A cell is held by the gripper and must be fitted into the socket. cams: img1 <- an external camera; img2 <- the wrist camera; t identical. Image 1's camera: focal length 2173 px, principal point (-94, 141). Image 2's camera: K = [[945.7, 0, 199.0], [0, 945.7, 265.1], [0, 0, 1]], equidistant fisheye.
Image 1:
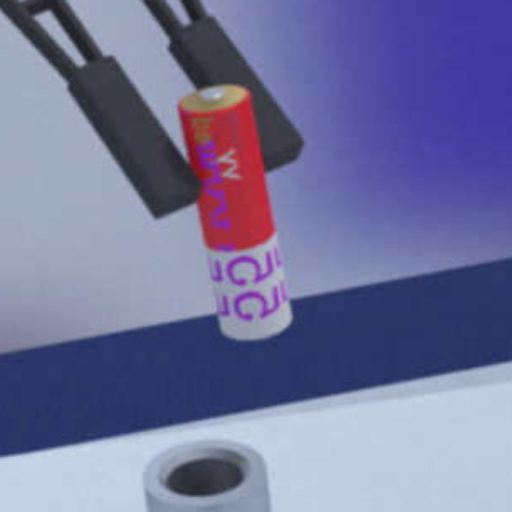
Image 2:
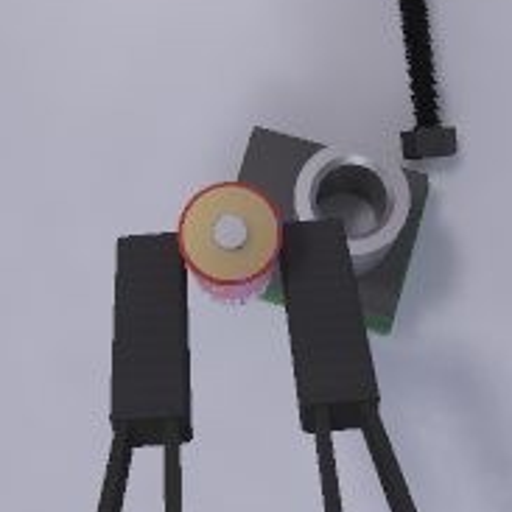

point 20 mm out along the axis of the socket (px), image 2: (359, 173)
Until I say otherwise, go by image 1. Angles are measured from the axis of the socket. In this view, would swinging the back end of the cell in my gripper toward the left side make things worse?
Yes
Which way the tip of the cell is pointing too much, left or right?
It points too much to the right.
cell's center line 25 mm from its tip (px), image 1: (235, 213)
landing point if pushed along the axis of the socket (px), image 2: (238, 281)
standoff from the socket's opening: 17.2 mm
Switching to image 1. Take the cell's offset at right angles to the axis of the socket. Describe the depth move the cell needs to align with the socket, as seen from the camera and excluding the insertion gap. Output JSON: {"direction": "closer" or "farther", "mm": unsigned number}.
{"direction": "closer", "mm": 26.2}
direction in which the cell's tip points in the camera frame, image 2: [0.04, 0.10, 0.99]
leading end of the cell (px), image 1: (256, 324)
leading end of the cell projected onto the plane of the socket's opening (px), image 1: (265, 397)
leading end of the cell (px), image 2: (233, 269)
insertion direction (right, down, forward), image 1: [0.16, 0.91, 0.37]
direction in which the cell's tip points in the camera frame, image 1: [0.23, 0.91, 0.34]
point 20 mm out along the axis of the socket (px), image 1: (192, 382)
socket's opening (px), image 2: (352, 197)
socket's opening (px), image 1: (203, 471)
